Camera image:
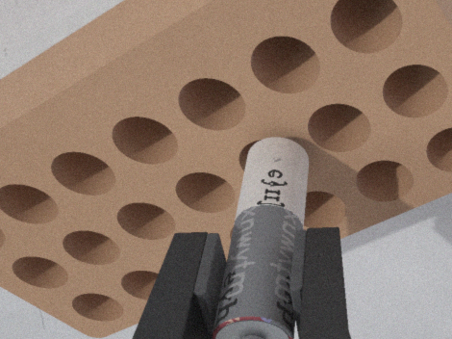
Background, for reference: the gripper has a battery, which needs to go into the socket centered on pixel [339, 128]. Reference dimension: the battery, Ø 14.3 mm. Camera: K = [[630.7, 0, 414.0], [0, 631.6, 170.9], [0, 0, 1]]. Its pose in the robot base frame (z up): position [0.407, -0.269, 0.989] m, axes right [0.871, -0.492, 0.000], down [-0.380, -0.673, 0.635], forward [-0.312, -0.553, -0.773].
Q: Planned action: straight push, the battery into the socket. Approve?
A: Not yet. Swing the battery's back end 2 degrees away from the camera, pivoting on its tip. Move the battery 13.2 mm right and 9.0 mm towards the camera. Then slide it straight in.
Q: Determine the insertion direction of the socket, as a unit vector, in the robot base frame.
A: [0.00, 0.08, -1.00]
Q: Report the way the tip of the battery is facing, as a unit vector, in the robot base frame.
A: [-0.04, 0.07, -1.00]
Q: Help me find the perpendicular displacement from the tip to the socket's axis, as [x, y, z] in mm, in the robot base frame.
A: [15.9, -1.9, -0.2]
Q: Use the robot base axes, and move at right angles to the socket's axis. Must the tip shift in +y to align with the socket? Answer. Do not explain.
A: No
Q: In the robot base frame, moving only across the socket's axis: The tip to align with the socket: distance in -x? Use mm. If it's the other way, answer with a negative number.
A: -15.9
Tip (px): [278, 159]
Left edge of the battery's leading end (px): [247, 156]
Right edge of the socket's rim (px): [370, 132]
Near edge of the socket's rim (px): [343, 104]
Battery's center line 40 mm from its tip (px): [259, 296]
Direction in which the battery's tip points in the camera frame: [-0.07, -0.66, 0.74]
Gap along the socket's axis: 3.5 mm
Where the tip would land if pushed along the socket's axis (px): [280, 149]
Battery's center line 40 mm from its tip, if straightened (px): [254, 300]
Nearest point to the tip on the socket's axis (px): [338, 138]
